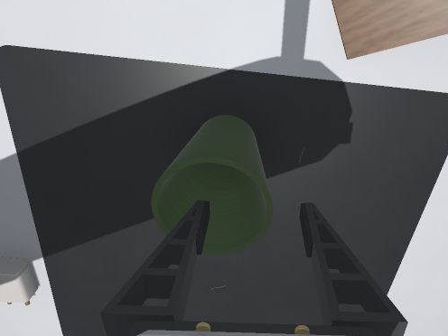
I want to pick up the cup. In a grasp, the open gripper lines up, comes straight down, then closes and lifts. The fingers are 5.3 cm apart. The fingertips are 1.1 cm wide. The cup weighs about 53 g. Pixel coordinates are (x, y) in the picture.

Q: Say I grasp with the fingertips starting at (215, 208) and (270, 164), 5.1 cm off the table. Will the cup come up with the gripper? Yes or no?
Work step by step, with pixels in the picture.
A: Way in: a finger hits the cup at (211, 250).
Answer: No
